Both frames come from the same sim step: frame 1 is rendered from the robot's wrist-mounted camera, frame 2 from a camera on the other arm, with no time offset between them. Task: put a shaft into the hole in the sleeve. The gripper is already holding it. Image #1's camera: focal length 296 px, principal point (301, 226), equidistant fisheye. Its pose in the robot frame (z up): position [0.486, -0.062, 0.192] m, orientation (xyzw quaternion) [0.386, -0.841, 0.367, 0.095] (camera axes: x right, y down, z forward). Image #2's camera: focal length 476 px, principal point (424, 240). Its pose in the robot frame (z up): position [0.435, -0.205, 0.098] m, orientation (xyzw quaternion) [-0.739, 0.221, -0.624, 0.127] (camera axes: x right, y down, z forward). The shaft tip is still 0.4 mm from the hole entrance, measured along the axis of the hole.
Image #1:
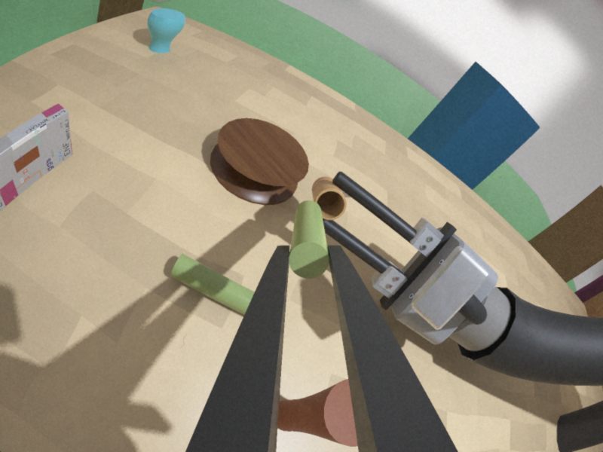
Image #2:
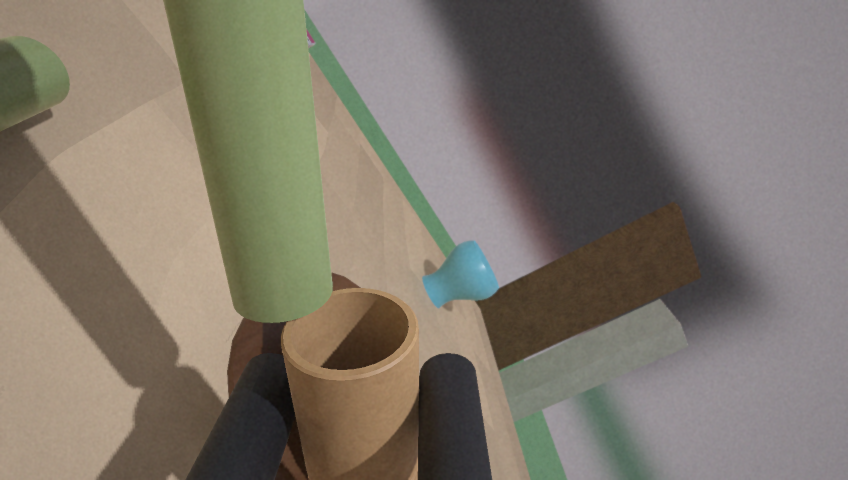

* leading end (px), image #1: (308, 212)
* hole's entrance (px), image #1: (330, 204)
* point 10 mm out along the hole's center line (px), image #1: (332, 208)
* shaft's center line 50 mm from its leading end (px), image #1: (308, 237)
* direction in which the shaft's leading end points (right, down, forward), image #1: [0.02, -0.30, 0.95]
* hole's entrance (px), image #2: (350, 326)
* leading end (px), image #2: (283, 292)
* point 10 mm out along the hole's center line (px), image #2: (345, 276)
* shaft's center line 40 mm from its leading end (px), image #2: (245, 55)
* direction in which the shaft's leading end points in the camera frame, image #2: [-0.01, 0.88, 0.48]
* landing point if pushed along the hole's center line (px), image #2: (284, 294)
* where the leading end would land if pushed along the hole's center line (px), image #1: (308, 212)

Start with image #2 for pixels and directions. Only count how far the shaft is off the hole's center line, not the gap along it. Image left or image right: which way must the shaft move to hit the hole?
Image right

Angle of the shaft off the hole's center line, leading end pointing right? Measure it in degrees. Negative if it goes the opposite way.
-0.9

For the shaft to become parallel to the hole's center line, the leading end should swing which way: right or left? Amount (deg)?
right, 0.9 degrees

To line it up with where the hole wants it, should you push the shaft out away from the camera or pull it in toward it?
Pull in

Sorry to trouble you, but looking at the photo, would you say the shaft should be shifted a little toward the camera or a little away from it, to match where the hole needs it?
toward

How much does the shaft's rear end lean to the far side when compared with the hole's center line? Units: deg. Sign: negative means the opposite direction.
1.5

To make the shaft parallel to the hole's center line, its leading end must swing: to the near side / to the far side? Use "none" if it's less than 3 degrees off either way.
none

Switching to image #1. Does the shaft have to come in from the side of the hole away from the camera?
Yes

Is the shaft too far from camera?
Yes
